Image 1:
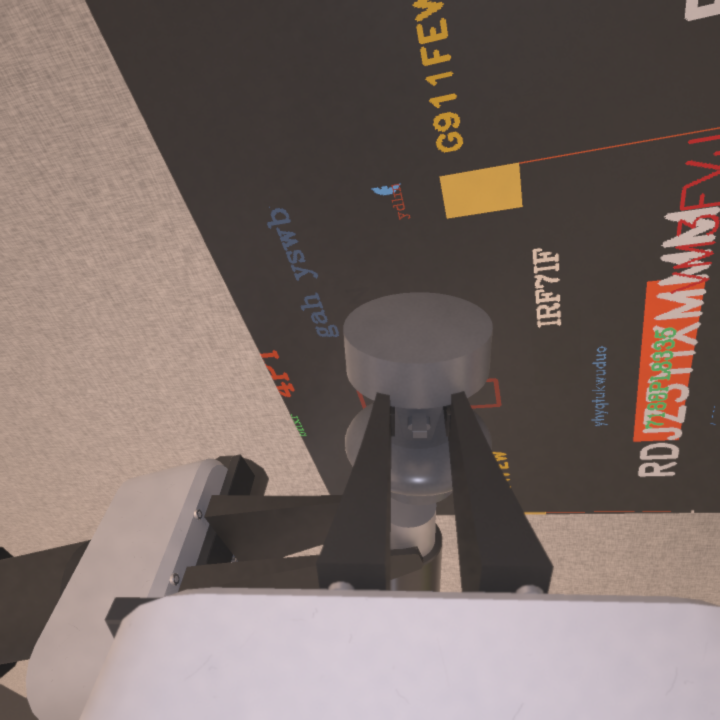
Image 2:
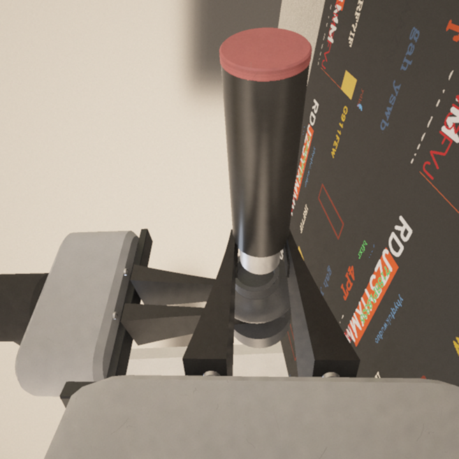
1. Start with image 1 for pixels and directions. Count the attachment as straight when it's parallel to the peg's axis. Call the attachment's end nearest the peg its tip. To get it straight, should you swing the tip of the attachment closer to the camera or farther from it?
farther
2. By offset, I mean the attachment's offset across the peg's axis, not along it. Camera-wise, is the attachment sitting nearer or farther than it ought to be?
nearer
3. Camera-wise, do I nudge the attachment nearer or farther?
farther
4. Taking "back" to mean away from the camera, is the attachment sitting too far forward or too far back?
too far forward
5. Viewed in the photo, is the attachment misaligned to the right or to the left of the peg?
Right
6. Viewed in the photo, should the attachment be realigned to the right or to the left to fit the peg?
Left
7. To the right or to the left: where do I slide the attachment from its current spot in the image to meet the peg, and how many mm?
To the left, 4 mm
